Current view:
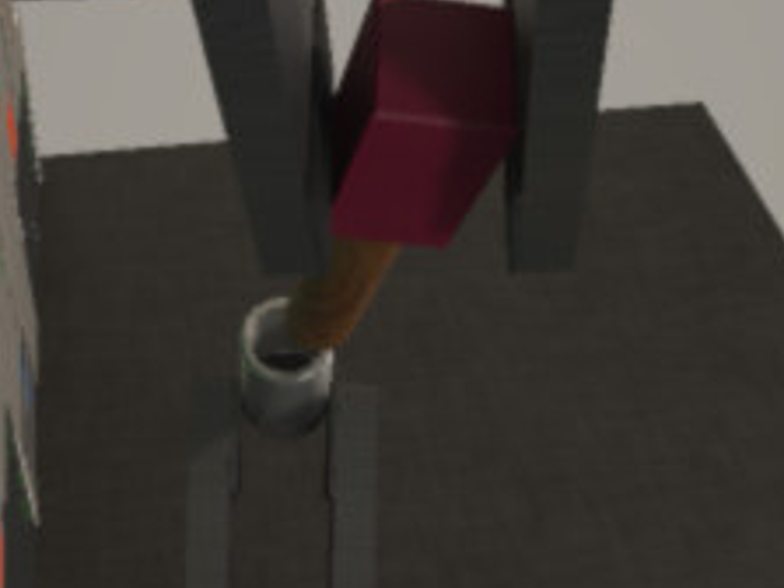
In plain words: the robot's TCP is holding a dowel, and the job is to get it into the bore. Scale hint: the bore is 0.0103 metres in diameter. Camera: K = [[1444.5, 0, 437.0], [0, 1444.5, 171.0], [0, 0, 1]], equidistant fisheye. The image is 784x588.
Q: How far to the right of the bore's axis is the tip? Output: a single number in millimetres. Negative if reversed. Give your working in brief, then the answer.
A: Tip at (319, 316), bore at (286, 338)
Gap along the axis ≈ 6.9 mm
Pushed straight in, it lands at (317, 337)
Its miss has a component of 30.5 px to the right
Scale that way ≈ 7.23 px/mm
Offset = 30.5 / 7.23 = 4.2 mm
=> 4.2
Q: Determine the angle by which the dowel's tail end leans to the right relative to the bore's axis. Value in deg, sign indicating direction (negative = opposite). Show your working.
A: Tip at (319, 316)
50 mm back along its center line: (400, 152)
If it were straight, that would be at (335, 118)
The difference has a component of 66.1 px to the right
At about 9.67 px/mm, that's 66.1 / 9.67 = 6.8 mm
Its tail end leans asin(6.8 / 50) = 8° that way, so its tip points to the left
=> 8
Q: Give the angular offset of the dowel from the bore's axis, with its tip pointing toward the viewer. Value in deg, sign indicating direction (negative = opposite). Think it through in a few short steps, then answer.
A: Tip at (319, 316)
50 mm back along its center line: (400, 152)
If it were straight, that would be at (335, 118)
The difference has a component of 27.2 px toward the viewer
At about 8.25 px/mm, that's 27.2 / 8.25 = 3.3 mm
Its tail end leans asin(3.3 / 50) = 4° that way, so its tip points away from the viewer
=> -4
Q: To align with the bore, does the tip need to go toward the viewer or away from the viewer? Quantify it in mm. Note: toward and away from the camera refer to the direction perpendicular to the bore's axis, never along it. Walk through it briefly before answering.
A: Tip at (319, 316), bore at (286, 338)
Gap along the axis ≈ 6.9 mm
Pushed straight in, it lands at (317, 337)
Its miss has a component of 3.0 px away from the viewer
Scale that way ≈ 6.63 px/mm
Offset = 3.0 / 6.63 = 0.5 mm
=> 0.5 mm toward
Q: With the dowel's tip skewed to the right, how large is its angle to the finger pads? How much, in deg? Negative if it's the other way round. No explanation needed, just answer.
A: -15
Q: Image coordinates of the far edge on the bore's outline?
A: (288, 305)
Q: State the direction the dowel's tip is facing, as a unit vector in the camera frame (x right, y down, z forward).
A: [-0.24, 0.43, 0.87]
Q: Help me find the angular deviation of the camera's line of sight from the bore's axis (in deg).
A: 23
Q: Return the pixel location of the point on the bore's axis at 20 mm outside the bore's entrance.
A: (288, 275)
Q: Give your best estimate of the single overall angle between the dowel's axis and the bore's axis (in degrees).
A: 9
